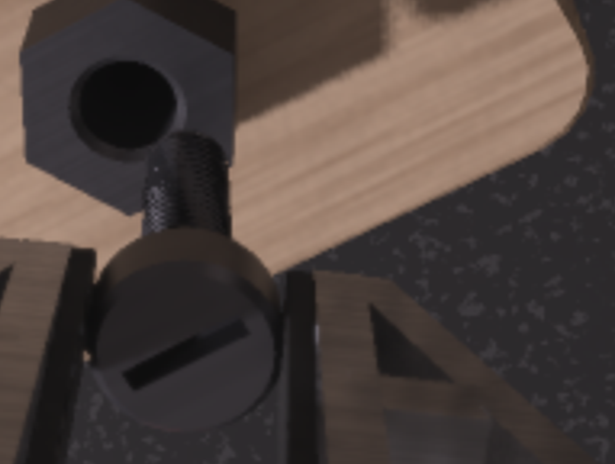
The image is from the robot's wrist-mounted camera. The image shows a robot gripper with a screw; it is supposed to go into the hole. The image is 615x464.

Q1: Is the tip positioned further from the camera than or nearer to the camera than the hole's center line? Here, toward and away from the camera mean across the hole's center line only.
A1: further
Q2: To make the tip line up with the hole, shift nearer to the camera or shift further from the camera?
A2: nearer
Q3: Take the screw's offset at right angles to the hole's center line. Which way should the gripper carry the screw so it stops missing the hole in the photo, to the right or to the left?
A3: It should carry it to the left.
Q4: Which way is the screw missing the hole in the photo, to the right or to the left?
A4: It's missing it to the right.
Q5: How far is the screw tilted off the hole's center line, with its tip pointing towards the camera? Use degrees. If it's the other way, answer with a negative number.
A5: -3
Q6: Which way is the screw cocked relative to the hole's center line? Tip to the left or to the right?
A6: left
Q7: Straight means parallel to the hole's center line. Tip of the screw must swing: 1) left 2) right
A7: 2
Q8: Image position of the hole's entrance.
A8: (127, 109)
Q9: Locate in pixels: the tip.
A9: (187, 166)
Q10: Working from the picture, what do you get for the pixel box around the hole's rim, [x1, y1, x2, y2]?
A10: [78, 65, 176, 153]
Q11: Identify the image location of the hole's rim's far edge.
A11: (121, 153)
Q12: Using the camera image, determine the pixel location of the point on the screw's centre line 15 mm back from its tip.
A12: (185, 291)
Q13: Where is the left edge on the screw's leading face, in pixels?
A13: (146, 161)
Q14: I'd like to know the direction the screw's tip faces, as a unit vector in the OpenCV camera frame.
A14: [0.08, -0.34, 0.94]
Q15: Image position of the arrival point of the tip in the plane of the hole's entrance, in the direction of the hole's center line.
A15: (190, 139)
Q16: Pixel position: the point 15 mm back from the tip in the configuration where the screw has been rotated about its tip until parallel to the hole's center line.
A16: (172, 303)
